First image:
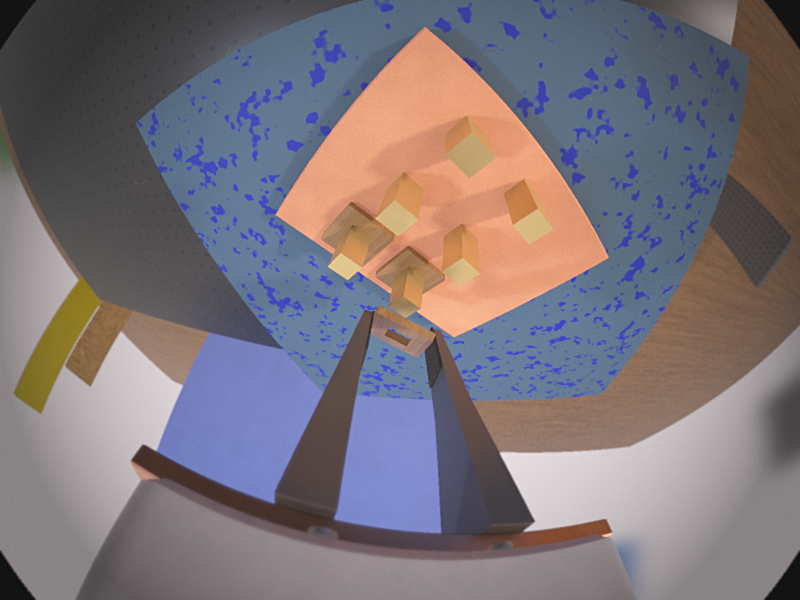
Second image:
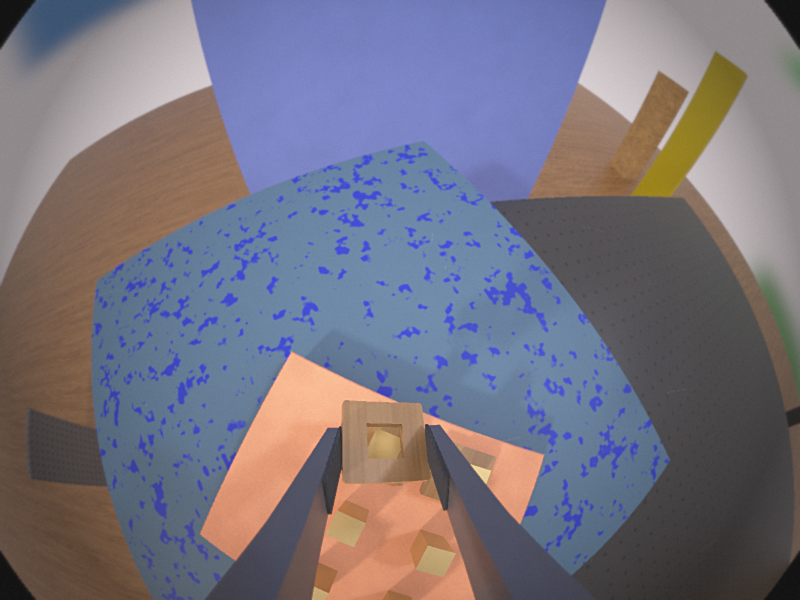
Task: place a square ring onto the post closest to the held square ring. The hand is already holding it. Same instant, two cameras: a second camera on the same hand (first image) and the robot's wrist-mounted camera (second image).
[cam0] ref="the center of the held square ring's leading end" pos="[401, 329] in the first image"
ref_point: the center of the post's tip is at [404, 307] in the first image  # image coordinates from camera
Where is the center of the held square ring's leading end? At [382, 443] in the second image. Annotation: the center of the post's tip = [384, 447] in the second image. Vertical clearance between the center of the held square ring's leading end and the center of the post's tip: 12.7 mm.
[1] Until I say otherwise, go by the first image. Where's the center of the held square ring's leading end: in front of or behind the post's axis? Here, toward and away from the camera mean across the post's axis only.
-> Behind

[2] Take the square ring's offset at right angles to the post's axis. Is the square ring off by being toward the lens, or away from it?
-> Away from the lens, 1.5 mm.

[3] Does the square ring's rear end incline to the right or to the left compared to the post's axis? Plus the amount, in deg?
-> 15.5° left

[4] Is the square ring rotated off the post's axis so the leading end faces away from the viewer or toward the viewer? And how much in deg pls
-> 11.0° toward

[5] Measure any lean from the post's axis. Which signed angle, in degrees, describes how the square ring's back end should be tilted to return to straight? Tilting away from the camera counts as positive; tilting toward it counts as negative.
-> -11.0°

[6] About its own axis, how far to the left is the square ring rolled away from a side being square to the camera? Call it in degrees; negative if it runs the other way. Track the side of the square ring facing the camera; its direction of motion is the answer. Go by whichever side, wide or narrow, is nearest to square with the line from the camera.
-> -1.7

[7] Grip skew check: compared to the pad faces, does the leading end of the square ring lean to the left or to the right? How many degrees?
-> Can't tell exactly from this view: probably between 5.0° left and 23.0° right. I'd look again from closer, or from another side.

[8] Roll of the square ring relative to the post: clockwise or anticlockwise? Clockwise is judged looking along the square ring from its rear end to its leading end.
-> Anticlockwise

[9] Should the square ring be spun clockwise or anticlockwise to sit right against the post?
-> clockwise

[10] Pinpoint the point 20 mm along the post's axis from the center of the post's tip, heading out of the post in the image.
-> [398, 340]

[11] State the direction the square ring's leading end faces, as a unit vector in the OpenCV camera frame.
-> [0.41, -0.78, 0.47]

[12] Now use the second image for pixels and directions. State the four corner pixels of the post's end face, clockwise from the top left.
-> [376, 427], [405, 439], [392, 467], [364, 454]

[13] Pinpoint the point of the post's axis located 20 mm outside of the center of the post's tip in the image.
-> [384, 447]

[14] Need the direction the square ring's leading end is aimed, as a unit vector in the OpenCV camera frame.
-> [-0.27, 0.66, 0.70]

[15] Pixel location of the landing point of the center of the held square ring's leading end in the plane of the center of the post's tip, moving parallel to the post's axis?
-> [383, 444]

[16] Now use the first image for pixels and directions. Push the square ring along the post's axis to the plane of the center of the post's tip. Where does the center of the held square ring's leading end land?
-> [404, 309]
